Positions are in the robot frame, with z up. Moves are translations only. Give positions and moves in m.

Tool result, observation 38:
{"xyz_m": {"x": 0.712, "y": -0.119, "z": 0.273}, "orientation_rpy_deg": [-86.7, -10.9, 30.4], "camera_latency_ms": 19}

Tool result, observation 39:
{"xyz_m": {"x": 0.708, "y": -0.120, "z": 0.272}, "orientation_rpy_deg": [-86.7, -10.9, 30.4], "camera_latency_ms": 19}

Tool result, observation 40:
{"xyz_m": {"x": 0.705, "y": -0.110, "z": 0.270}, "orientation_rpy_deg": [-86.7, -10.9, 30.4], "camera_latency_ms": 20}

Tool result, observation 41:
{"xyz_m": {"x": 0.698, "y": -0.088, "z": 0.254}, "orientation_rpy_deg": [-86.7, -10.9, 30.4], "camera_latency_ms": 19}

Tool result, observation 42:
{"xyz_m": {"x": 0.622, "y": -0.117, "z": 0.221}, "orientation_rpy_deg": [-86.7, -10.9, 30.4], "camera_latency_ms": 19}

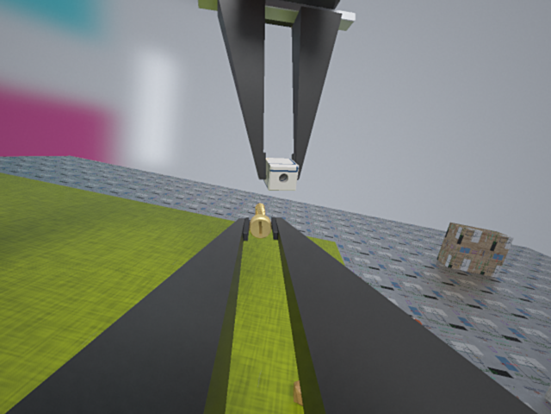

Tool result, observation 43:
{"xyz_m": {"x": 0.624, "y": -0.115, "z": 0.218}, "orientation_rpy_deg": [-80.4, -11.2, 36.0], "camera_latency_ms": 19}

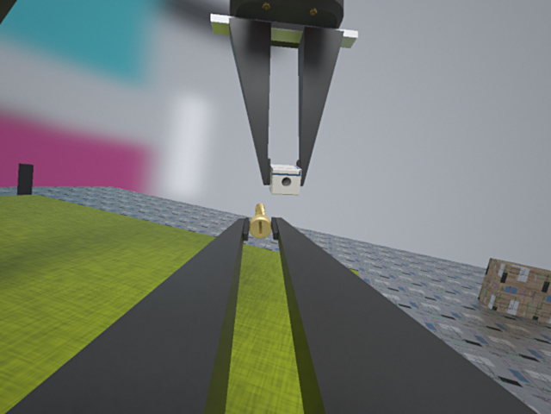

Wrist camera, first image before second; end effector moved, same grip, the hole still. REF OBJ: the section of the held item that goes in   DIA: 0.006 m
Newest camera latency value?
19 ms
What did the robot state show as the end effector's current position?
{"x": 0.624, "y": -0.115, "z": 0.218}
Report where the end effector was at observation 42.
{"x": 0.622, "y": -0.117, "z": 0.221}
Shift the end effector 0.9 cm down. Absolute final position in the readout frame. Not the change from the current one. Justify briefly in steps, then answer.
Now at {"x": 0.624, "y": -0.115, "z": 0.218}
Move by {"x": 0.000, "y": 0.000, "z": -0.009}
x: 0.624 + 0.000 = 0.624
y: -0.115 + 0.000 = -0.115
z: 0.218 - 0.009 = 0.209
Answer: {"x": 0.624, "y": -0.115, "z": 0.209}
